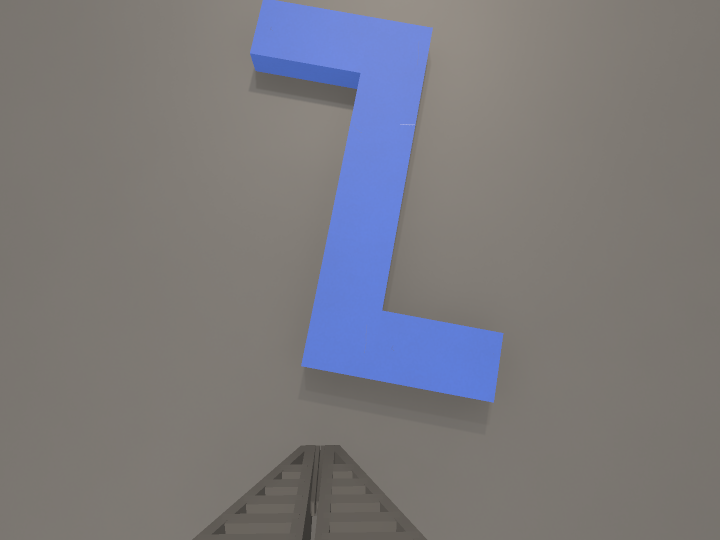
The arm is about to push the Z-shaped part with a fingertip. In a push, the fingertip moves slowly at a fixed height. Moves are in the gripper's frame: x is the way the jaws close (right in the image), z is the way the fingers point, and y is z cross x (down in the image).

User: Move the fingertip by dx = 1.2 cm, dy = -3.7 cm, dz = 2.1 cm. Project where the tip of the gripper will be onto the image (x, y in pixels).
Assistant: [359, 308]

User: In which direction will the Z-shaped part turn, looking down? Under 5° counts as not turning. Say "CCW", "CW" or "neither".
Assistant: neither
